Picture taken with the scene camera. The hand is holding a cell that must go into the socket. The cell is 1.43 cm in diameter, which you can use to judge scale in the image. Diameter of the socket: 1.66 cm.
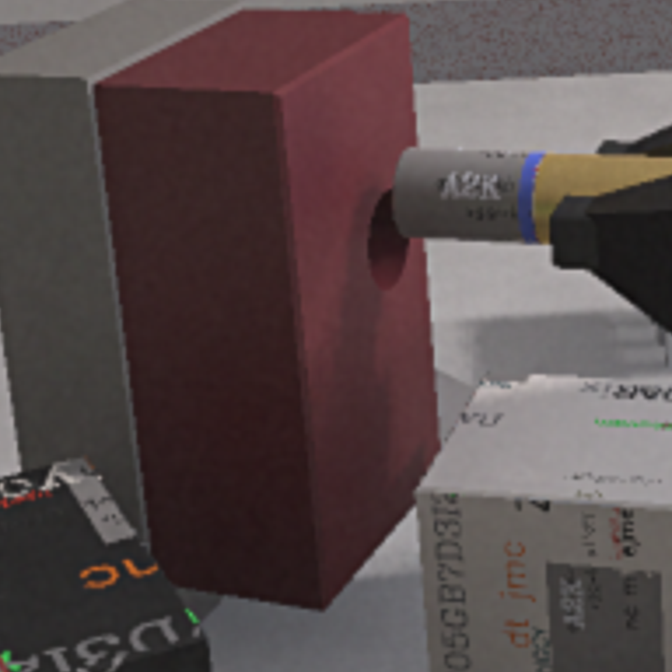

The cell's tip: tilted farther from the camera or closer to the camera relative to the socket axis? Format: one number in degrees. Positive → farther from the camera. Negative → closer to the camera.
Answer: -3
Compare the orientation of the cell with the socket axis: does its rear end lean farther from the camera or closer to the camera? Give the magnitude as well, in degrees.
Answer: Farther, 3°
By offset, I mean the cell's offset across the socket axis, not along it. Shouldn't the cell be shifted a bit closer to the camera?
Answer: No
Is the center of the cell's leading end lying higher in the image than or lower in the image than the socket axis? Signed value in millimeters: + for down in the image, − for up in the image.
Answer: -7.8
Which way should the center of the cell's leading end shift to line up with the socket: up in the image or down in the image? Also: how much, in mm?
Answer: Down, 7.8 mm
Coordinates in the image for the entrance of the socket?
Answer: (389, 239)
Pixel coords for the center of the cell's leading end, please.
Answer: (406, 192)
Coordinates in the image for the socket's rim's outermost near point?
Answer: (368, 239)
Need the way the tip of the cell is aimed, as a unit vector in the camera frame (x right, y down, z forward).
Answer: [-0.93, -0.04, 0.37]
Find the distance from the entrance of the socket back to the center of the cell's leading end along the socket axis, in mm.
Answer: 5.4 mm
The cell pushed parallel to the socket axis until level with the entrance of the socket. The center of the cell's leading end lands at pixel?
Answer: (375, 190)
